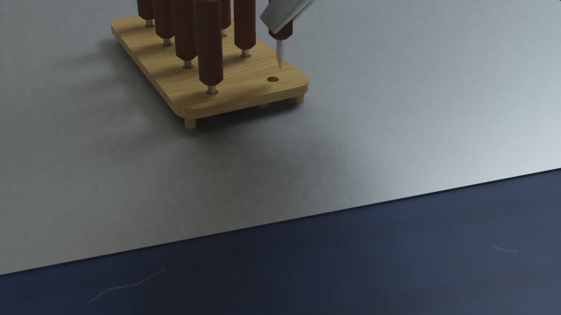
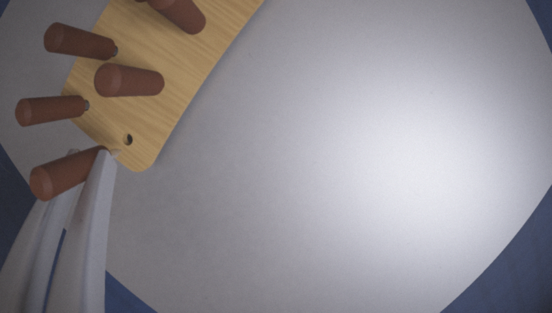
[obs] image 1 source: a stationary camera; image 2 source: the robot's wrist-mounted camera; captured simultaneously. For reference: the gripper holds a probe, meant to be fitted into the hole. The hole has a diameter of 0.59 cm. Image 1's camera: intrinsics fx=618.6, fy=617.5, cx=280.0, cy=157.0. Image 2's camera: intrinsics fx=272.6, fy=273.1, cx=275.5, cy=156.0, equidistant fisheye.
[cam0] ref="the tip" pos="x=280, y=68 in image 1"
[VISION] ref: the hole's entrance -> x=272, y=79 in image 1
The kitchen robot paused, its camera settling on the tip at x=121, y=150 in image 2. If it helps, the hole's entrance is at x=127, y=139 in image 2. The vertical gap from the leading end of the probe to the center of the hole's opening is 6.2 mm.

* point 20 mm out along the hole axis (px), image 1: x=273, y=38
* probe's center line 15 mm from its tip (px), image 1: x=280, y=37
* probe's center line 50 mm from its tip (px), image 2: x=47, y=181
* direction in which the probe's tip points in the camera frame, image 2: [-0.04, -0.20, 0.98]
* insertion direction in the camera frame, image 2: [-0.03, -0.22, 0.98]
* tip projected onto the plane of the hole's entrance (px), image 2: x=127, y=147
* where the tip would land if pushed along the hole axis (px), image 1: x=280, y=81

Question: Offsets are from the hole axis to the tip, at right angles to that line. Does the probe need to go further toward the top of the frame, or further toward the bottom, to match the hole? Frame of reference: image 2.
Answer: Further toward the top

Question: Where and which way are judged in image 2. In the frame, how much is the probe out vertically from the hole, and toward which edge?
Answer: 4 mm, toward the bottom edge

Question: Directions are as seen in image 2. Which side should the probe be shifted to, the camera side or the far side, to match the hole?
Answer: The camera side, 1 mm.

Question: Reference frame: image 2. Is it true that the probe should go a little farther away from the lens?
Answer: No

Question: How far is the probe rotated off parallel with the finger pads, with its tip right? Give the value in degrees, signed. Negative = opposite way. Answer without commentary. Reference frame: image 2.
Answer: -0.5

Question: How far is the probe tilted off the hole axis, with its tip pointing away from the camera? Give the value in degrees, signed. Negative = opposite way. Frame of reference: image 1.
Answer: -0.6

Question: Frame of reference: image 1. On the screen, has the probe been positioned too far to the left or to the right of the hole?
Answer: It has been positioned too far to the right.
